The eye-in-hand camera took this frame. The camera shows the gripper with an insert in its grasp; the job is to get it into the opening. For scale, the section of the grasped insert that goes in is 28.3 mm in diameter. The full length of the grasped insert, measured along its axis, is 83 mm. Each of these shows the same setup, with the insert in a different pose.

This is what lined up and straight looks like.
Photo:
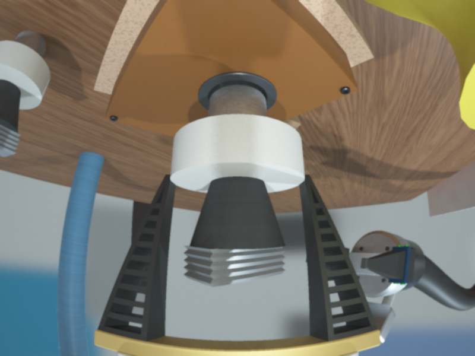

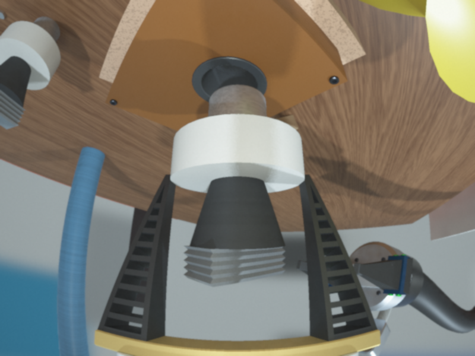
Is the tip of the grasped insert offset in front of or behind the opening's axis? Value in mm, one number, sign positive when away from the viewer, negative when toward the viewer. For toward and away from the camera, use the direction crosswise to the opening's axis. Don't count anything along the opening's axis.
-0.4

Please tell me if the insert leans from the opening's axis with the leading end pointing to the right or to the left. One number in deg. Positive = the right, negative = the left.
-4

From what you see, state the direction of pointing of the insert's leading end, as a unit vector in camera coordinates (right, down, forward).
[0.00, -0.97, 0.24]

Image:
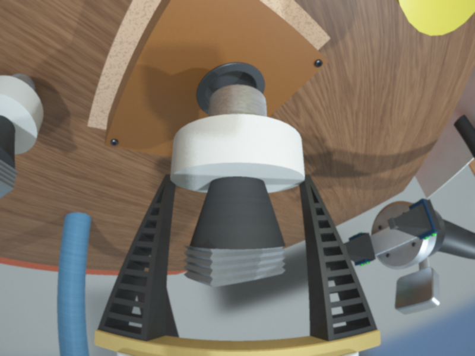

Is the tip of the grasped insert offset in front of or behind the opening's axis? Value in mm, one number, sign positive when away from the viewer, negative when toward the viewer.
-6.1

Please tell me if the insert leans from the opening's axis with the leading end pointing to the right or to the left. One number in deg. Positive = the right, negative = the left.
19

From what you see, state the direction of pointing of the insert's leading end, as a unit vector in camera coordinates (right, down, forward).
[0.00, -0.97, 0.24]

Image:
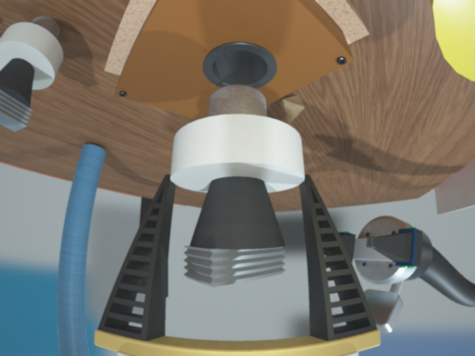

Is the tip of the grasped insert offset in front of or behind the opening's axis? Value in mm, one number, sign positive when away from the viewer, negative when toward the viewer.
2.0

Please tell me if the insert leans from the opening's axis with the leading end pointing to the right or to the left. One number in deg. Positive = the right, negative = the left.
-1

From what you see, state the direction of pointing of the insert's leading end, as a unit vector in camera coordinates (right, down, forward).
[0.00, -0.97, 0.24]

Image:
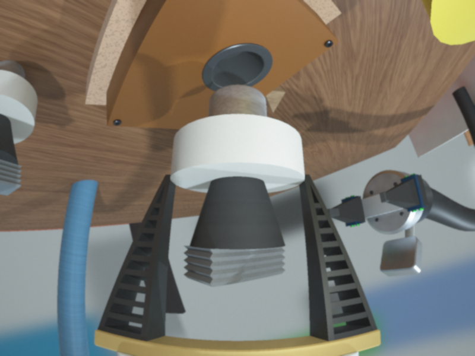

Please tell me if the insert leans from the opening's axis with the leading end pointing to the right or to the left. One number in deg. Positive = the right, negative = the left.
16

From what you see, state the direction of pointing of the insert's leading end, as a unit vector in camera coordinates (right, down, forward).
[0.00, -0.97, 0.24]

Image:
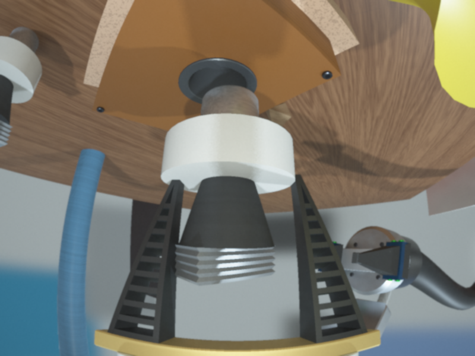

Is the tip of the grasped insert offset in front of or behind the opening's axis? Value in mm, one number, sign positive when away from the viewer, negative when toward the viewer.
3.4

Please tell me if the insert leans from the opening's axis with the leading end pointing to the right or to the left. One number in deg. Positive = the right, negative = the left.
1

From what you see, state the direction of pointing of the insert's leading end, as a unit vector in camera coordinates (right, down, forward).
[0.01, -0.97, 0.26]

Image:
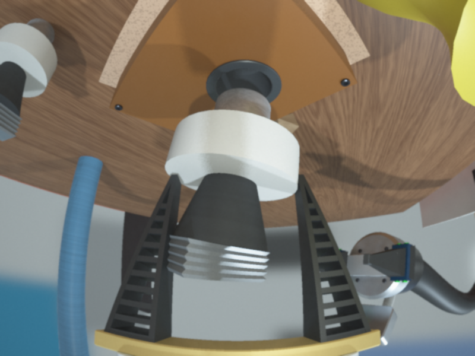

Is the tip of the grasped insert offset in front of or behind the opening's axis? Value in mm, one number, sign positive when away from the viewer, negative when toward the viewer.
2.8

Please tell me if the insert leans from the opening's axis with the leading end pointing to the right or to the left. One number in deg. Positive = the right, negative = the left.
9

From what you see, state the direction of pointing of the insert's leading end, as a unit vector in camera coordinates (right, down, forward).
[0.15, -0.93, 0.33]

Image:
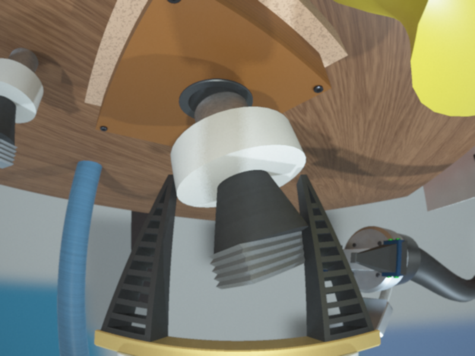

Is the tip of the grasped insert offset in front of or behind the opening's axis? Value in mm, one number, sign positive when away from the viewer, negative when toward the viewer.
-1.1

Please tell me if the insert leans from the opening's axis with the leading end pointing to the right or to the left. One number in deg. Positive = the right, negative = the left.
-12

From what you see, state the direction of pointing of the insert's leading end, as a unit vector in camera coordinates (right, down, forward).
[-0.27, -0.89, 0.38]
